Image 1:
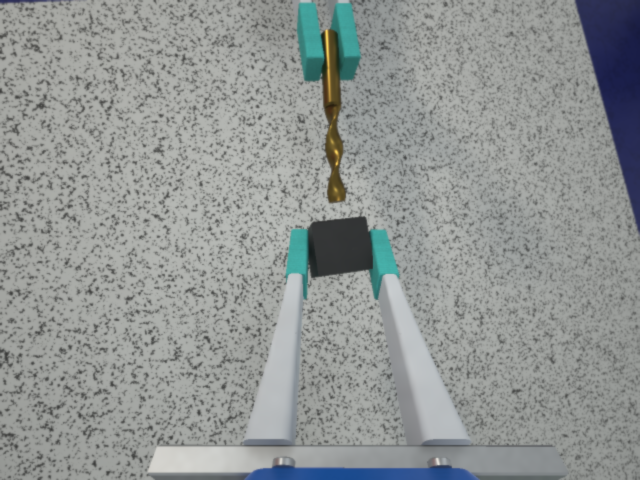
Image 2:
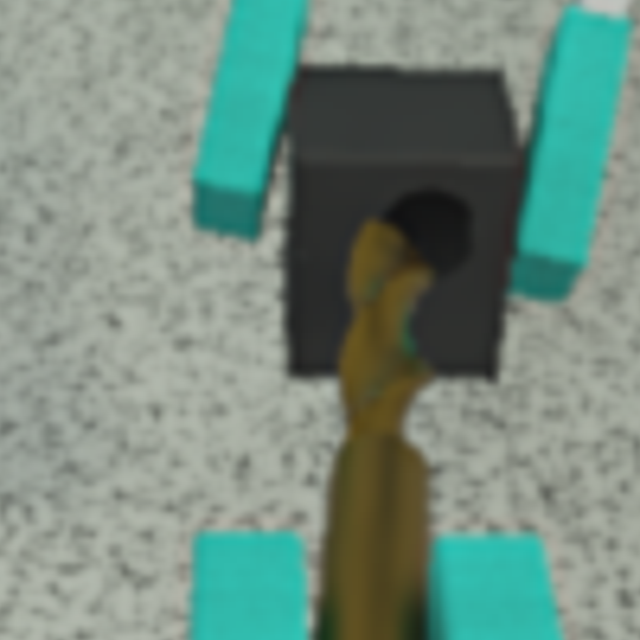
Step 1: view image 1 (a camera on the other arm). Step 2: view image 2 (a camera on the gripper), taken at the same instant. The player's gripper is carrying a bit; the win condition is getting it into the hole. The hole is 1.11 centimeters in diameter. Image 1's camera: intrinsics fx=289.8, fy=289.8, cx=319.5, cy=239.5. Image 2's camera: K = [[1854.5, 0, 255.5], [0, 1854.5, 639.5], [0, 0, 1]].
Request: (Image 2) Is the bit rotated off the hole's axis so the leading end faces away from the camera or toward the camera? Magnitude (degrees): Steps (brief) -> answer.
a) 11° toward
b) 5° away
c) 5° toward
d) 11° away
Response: If it were straight, the bit would be seen about 29° from end-on
It's seen about 24° from end-on
Its tail end leans 29 - 24 = 5° toward the camera, so its leading end points away from the camera
=> b

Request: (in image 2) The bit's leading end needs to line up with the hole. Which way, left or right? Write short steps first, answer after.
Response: Leading end at (393, 253), hole at (427, 235)
Gap along the axis ≈ 9.3 mm
Pushed straight in, it lands at (388, 211)
Its miss has a component of 35.1 px left
Scale that way ≈ 9.23 px/mm
Offset = 35.1 / 9.23 = 3.8 mm
=> right

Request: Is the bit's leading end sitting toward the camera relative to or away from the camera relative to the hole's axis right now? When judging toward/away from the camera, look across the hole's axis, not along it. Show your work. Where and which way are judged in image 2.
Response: Image 2: leading end at (393, 253), hole at (427, 235)
Image 1: leading end at (336, 201), hole at (329, 223)
Let g be the gap along the axis, d the offset away from image 2's camera, and s the offset to the right in image 2
s ≈ -3.8 mm
In image 2 it looks 1.2 mm out along the axis: 0.47 g + 0.88 d + 0.02 s = 1.2
In image 1 it looks 9.5 mm out along the axis: 0.98 g - 0.17 d + 0.07 s = 9.5
Solving: g = 9.4 mm, d = -3.5 mm
=> toward
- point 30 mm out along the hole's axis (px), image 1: (320, 163)
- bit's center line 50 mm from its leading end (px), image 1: (332, 99)
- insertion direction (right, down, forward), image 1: [0.14, 0.98, -0.14]
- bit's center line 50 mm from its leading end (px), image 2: (378, 500)
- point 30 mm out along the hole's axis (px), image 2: (449, 382)
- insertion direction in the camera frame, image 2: [0.00, -0.64, 0.77]
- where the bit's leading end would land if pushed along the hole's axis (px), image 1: (339, 221)
